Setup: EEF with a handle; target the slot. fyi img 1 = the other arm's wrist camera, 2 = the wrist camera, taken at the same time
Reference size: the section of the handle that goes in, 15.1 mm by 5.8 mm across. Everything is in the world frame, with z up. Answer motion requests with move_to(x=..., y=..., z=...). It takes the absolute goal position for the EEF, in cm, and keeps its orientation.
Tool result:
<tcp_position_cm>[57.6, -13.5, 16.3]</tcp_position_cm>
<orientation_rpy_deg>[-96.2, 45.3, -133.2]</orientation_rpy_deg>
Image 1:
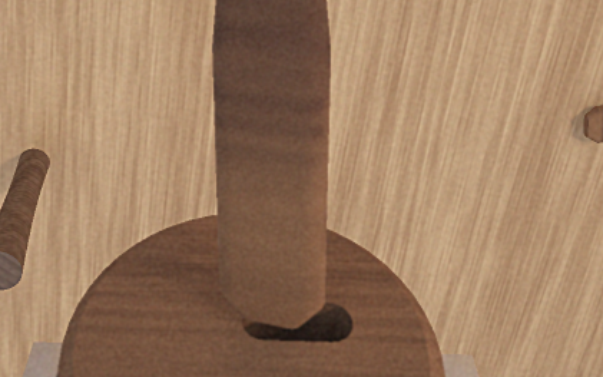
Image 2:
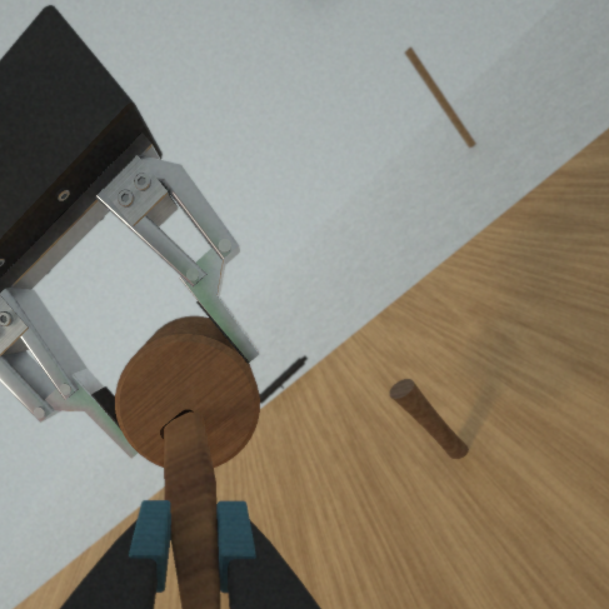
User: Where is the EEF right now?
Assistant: [57.6, -13.5, 16.3]
